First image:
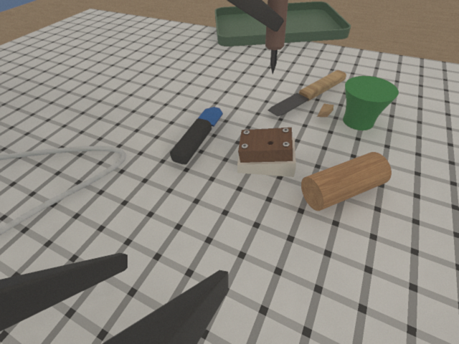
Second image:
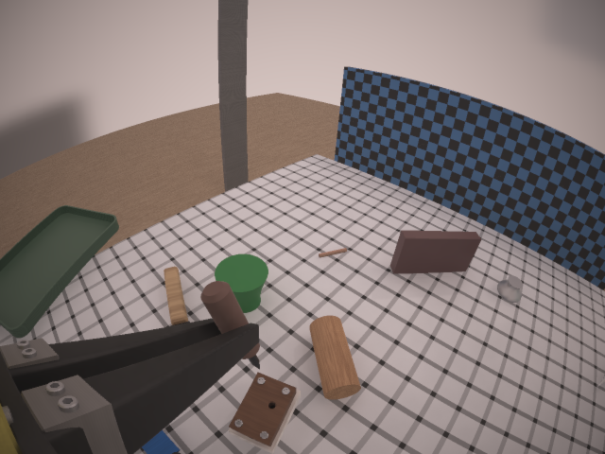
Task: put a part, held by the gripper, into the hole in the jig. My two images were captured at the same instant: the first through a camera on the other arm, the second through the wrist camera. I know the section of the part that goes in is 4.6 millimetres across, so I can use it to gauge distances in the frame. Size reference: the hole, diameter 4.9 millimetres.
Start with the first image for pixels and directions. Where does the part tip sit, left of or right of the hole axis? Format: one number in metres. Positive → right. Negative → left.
0.0054
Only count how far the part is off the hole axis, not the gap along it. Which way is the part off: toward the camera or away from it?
Away from the camera, 3.4 mm.
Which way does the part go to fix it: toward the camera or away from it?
Toward the camera, 3.4 mm.
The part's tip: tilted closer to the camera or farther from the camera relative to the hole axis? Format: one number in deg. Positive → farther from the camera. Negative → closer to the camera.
-17
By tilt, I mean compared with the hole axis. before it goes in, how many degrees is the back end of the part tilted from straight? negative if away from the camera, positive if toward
-17°
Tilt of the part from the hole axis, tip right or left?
left
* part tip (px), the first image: (272, 74)
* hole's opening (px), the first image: (270, 142)
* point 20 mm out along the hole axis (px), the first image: (268, 124)
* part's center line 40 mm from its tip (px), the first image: (277, 8)
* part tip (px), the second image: (259, 368)
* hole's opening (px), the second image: (271, 405)
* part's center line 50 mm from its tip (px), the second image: (220, 301)
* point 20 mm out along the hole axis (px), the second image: (269, 398)
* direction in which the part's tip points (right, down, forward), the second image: [0.23, 0.84, 0.49]
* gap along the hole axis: 0.0611 m
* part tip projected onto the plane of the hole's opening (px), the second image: (270, 396)
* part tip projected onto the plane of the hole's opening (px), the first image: (276, 139)
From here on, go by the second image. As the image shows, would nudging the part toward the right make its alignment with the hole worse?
No
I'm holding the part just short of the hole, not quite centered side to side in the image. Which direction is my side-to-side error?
Leftward.
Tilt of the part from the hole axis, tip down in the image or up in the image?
down
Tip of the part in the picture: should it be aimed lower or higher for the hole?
higher
